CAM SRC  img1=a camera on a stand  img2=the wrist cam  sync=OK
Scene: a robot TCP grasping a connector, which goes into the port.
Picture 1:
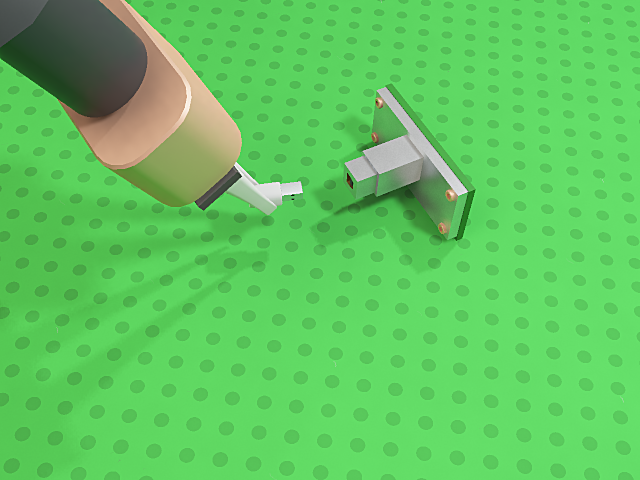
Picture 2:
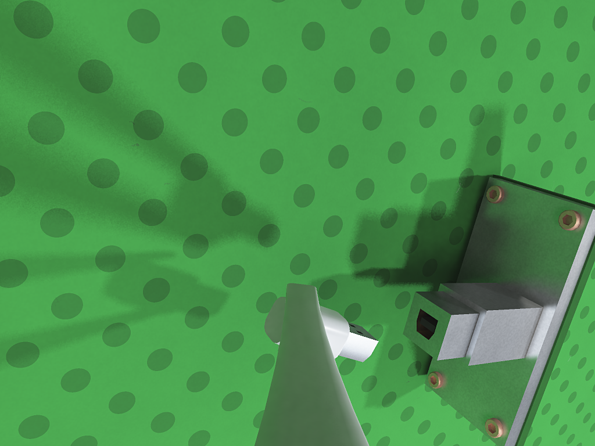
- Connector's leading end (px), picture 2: (364, 345)
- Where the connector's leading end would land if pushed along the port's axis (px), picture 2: (444, 338)
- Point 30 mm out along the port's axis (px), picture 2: (351, 330)
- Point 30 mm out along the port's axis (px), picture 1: (303, 199)
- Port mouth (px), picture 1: (350, 181)
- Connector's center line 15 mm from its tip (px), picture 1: (275, 194)
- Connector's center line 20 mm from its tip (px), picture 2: (310, 328)
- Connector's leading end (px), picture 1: (301, 190)
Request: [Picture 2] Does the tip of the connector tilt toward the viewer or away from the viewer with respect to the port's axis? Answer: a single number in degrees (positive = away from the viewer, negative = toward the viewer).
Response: +9
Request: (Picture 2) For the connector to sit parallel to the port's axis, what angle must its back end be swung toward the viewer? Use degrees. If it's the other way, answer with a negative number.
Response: -9
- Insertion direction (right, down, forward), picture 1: [0.89, -0.36, 0.29]
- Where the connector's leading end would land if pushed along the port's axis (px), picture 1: (350, 172)
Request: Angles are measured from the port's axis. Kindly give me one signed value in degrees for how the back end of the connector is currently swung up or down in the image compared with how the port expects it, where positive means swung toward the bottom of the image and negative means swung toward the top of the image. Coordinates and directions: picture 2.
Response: -15°
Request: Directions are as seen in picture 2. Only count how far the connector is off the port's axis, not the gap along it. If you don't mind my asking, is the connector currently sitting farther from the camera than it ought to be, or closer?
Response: closer
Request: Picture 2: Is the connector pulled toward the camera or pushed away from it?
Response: pulled
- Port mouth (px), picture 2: (425, 325)
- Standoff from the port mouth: 31.3 mm
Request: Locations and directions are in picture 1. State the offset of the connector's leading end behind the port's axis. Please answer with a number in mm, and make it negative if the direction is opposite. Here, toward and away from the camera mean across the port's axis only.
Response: -6.7
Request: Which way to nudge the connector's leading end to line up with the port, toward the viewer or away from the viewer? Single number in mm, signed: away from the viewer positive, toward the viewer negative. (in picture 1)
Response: +6.7
